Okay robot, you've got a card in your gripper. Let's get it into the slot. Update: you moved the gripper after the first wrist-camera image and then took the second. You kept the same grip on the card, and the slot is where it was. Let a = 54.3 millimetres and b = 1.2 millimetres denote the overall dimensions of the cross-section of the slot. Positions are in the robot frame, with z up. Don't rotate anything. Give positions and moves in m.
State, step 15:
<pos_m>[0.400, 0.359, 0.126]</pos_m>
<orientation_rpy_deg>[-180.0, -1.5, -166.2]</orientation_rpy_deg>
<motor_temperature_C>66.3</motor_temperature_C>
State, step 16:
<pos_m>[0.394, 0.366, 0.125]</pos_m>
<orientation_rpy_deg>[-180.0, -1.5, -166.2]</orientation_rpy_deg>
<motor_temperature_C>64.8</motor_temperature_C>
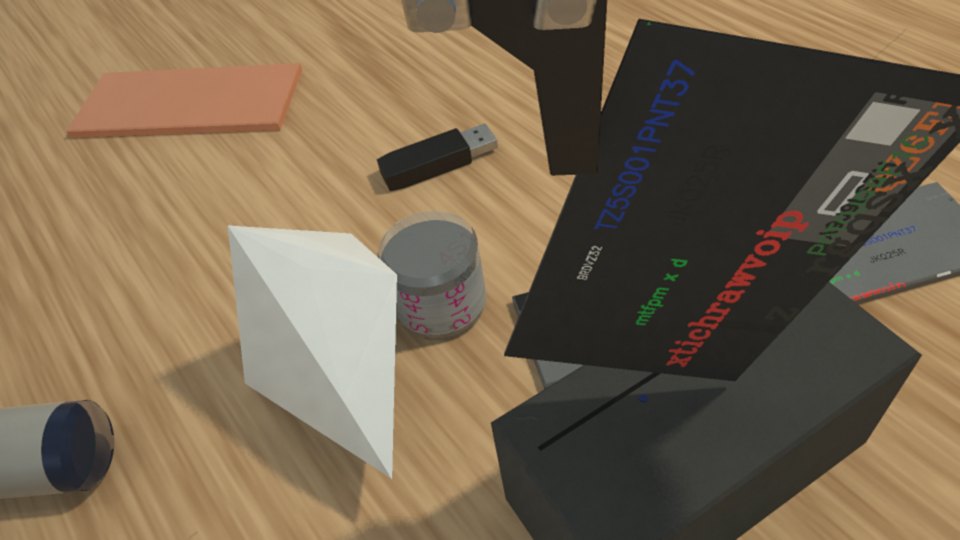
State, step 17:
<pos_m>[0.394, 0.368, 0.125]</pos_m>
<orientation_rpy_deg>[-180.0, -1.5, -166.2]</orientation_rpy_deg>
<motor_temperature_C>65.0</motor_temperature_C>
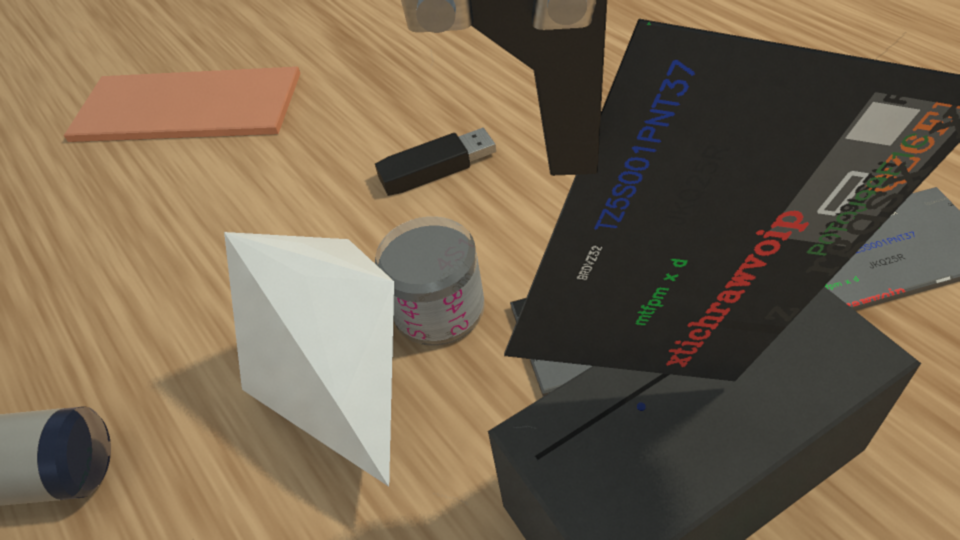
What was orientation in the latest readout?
[-180.0, -1.5, -166.2]
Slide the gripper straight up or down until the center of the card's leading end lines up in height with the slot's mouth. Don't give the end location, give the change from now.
[0.000, 0.000, -0.011]
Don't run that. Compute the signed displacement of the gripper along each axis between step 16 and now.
[0.000, 0.002, 0.000]
